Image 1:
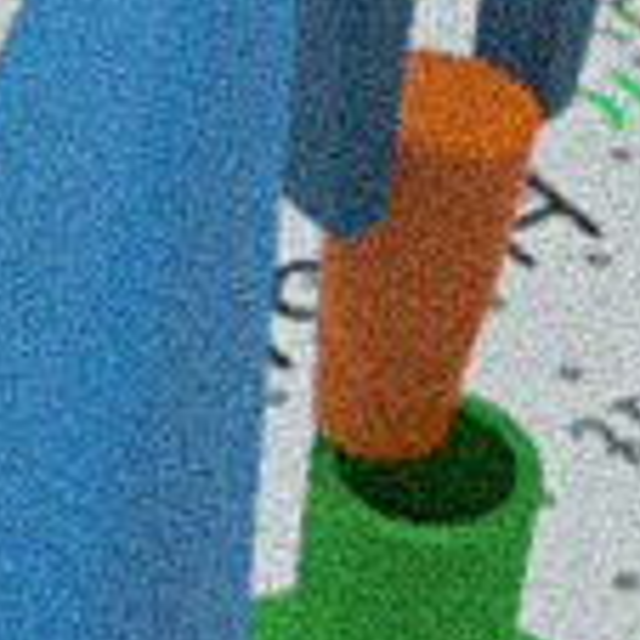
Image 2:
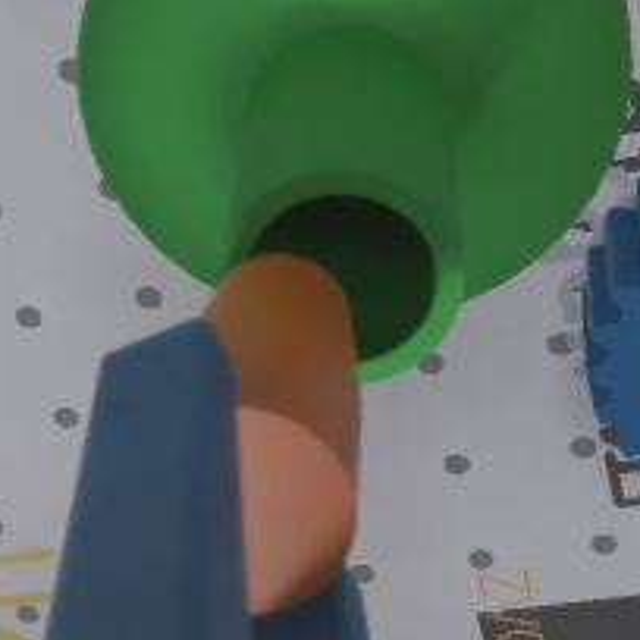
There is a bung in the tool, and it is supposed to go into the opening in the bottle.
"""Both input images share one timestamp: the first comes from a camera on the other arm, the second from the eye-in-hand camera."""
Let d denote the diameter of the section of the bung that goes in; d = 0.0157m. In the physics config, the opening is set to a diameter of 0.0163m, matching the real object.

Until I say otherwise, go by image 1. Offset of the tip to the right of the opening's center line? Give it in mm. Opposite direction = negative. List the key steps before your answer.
Tip at [378, 415], opening at [426, 462]
Gap along the axis ≈ 1.6 mm
Pushed straight in, it lands at [376, 428]
Its miss has a component of 54.9 px to the left
Scale that way ≈ 11.35 px/mm
Offset = 54.9 / 11.35 = 4.8 mm
Final answer: -4.8

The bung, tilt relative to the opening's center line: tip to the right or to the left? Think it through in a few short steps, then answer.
Tip at [378, 415]
30 mm back along its center line: [435, 133]
If it were straight, that would be at [416, 144]
The difference has a component of 17.1 px to the right
At about 12.13 px/mm, that's 17.1 / 12.13 = 1.4 mm
Its back end leans asin(1.4 / 30) = 3° that way, so its tip points to the left
Final answer: left

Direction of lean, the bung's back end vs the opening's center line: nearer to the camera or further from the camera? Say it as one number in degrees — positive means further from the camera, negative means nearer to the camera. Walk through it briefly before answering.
If it were straight, the bung would be seen about 48° from end-on
It's seen about 52° from end-on
Its back end leans 52 - 48 = 4° further from the camera, so its tip points nearer to the camera
Final answer: 4

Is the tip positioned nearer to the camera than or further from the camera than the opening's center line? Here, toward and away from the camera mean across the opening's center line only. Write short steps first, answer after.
Image 1: tip at [378, 415], opening at [426, 462]
Image 2: tip at [279, 319], opening at [340, 281]
Let g be the gap along the axis, d the offset away from image 1's camera, and s the offset to the right in image 1
s ≈ -4.8 mm
In image 1 it looks 3.4 mm out along the axis: 0.74 g + 0.67 d + 0.01 s = 3.4
In image 2 it looks -5.0 mm across the axis (right is positive): -0.91 d + 0.41 s = -5.0
Solving: g = 1.6 mm, d = 3.3 mm
Final answer: further
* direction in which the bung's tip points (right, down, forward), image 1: [-0.16, 0.82, 0.54]
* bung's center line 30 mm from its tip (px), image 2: [243, 491]
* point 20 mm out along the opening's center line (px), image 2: [334, 402]
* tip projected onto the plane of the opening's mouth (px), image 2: [280, 310]

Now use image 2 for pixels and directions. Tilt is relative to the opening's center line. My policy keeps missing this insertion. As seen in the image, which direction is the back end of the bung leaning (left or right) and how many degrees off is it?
Left, 2 degrees
